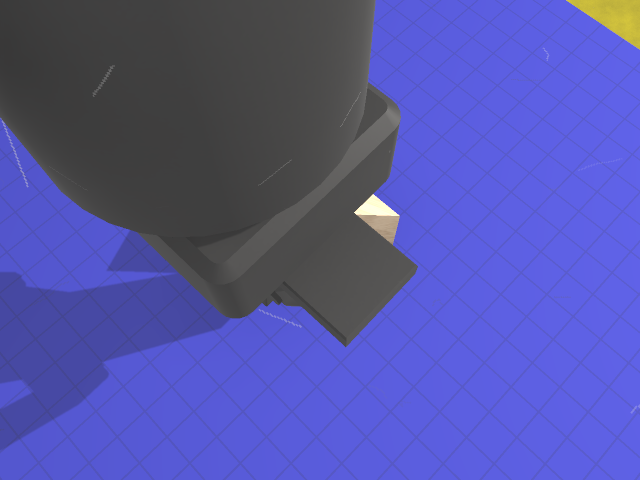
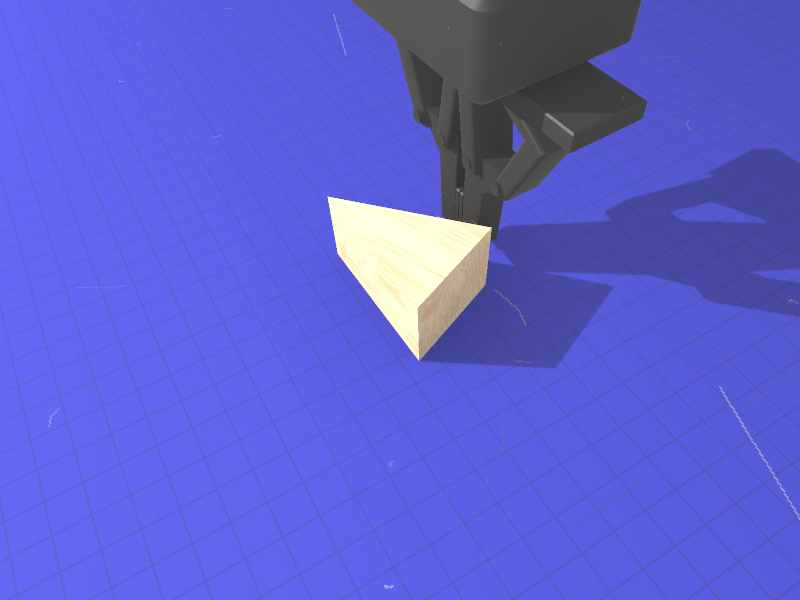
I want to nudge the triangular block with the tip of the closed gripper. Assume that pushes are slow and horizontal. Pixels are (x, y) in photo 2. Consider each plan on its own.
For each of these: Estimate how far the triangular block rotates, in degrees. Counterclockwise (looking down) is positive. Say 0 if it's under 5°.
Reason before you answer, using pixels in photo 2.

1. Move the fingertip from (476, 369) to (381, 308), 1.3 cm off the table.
Center of mass: (411, 270)
Looking along the push, its line passes 1.8 cm left of the center of mass.
Pushing on the left turns it clockwise.
Answer: -51

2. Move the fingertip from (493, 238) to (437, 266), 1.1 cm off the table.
Center of mass: (411, 270)
The line of the push goes through the center of mass.
The fingertip meets that side 41° from head-on, so it slides along it, and the force ends up left of the center of mass.
That turns it clockwise.
Answer: -16
